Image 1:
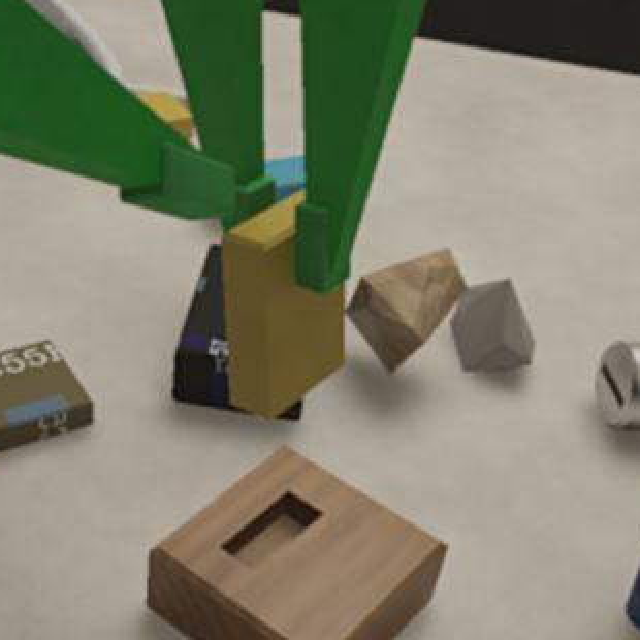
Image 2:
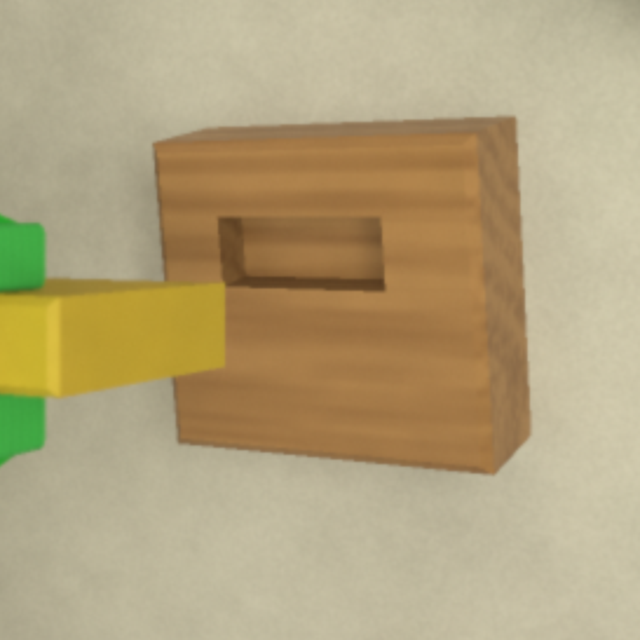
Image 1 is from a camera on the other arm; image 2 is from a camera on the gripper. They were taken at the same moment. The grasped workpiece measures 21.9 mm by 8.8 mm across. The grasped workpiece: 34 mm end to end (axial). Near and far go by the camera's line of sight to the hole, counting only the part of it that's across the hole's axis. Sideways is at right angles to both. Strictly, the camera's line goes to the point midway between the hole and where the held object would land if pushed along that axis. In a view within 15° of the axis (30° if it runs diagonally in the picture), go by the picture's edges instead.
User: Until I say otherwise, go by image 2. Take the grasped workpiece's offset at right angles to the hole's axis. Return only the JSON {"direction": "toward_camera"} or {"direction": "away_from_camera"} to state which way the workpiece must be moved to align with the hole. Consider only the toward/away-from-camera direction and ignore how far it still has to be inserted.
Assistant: {"direction": "toward_camera"}
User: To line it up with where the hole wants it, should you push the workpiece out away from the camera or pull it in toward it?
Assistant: Pull in
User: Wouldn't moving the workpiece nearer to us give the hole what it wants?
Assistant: Yes
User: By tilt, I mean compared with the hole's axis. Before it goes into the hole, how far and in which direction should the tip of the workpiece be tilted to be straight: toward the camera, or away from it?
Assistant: 4° toward the camera
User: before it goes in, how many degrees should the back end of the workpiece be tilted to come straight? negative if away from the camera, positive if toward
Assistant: -4°
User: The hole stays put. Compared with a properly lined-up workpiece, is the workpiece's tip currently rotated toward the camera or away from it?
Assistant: The tip is rotated 4° away from the camera.
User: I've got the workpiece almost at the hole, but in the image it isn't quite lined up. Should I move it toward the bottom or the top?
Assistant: bottom
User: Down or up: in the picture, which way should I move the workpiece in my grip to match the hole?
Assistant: down
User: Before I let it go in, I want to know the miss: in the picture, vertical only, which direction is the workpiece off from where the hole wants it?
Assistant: Up
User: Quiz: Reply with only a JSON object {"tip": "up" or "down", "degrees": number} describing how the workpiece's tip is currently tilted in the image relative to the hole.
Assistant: {"tip": "down", "degrees": 9}
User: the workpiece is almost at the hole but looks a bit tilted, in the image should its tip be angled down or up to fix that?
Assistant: its tip should be angled up.
